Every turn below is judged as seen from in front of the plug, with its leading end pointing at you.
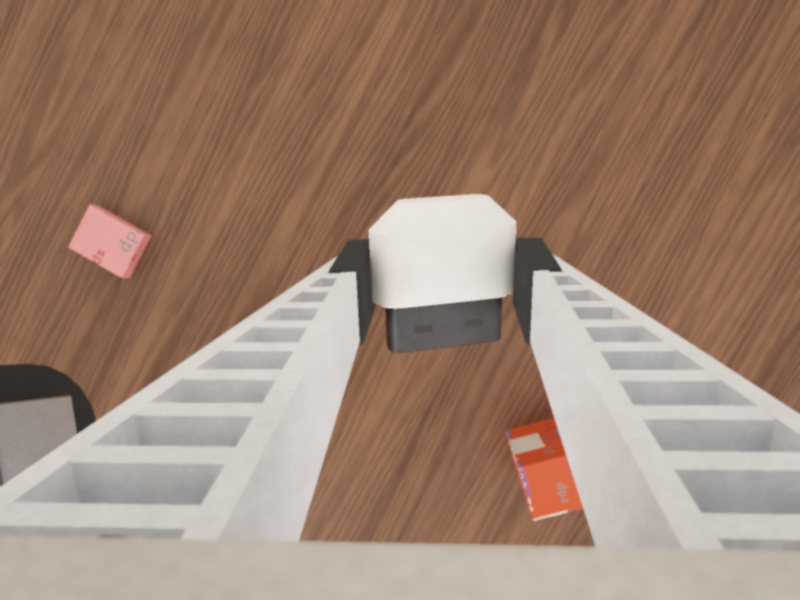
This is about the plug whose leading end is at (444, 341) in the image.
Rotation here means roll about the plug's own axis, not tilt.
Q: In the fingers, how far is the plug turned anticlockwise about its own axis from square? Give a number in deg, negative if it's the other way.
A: -17
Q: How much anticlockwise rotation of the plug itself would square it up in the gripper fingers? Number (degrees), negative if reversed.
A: 17
